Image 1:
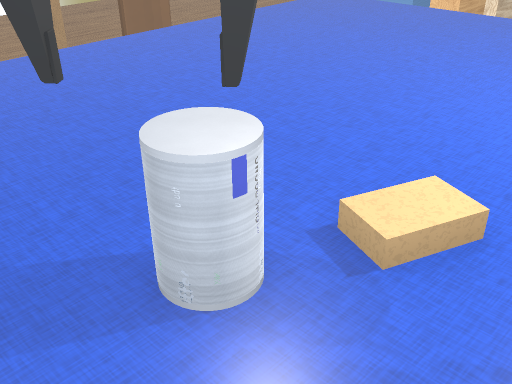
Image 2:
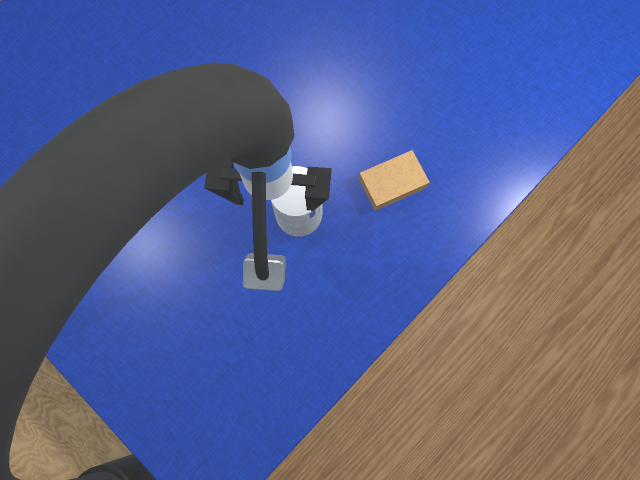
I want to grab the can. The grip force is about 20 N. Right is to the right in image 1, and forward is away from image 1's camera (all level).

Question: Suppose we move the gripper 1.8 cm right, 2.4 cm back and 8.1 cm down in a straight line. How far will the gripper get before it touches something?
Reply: All the way
